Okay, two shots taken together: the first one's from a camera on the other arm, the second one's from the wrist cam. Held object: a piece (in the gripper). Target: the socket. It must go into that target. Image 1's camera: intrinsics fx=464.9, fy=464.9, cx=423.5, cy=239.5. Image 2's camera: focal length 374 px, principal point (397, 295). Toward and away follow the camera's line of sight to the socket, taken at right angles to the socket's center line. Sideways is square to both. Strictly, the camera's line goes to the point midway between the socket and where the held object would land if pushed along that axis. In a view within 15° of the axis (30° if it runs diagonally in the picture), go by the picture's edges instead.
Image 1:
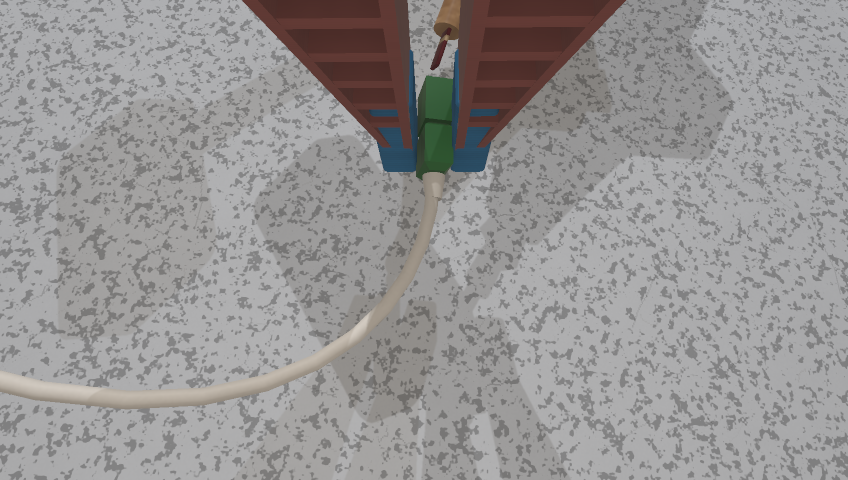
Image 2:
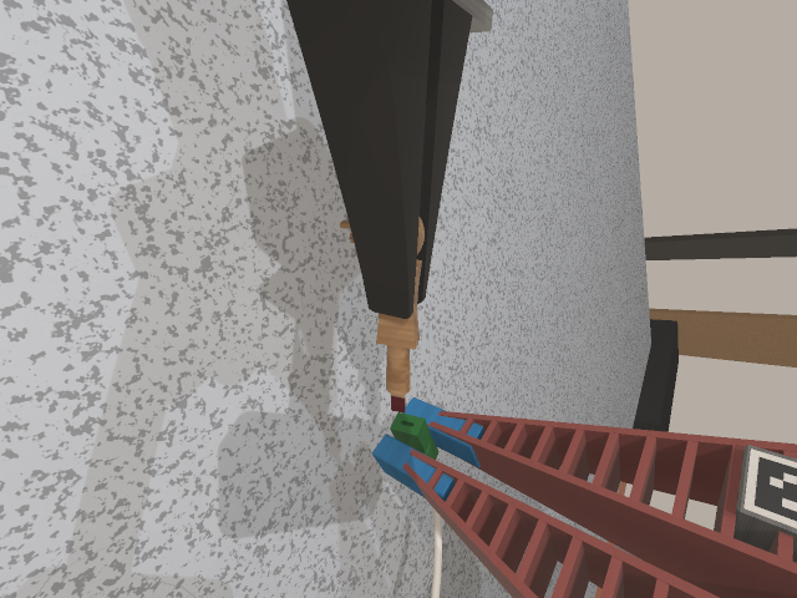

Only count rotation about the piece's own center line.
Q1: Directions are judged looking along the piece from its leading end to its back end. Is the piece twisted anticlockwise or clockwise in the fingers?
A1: Clockwise
